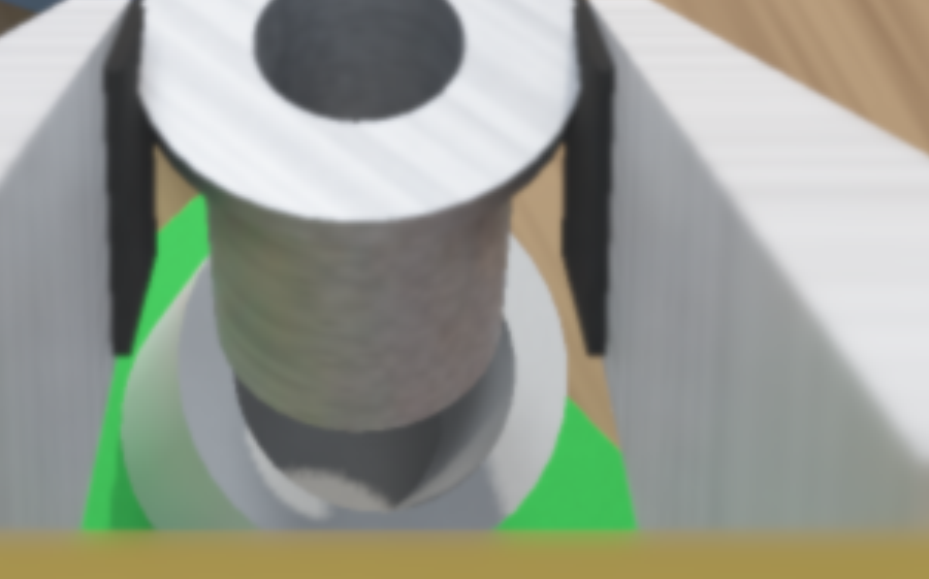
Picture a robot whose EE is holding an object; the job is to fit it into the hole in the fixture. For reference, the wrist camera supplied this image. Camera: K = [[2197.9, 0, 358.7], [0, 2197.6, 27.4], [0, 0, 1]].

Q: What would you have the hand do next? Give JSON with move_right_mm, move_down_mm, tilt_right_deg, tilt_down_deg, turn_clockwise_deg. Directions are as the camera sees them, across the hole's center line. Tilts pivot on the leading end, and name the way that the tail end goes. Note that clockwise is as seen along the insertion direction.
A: {"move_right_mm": 2.6, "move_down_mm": 2.4, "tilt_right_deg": 11, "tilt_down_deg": 25, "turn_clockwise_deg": 0}

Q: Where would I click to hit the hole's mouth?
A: (376, 364)

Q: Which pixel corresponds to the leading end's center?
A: (359, 307)

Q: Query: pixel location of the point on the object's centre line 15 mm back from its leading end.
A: (358, 151)

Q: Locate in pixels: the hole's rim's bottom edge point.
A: (376, 511)

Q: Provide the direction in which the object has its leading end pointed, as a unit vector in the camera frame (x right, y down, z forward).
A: [0.00, 0.67, 0.74]

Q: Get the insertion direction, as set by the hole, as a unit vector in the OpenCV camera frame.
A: [-0.21, 0.29, 0.94]

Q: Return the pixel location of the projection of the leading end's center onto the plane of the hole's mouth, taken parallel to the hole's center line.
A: (336, 325)
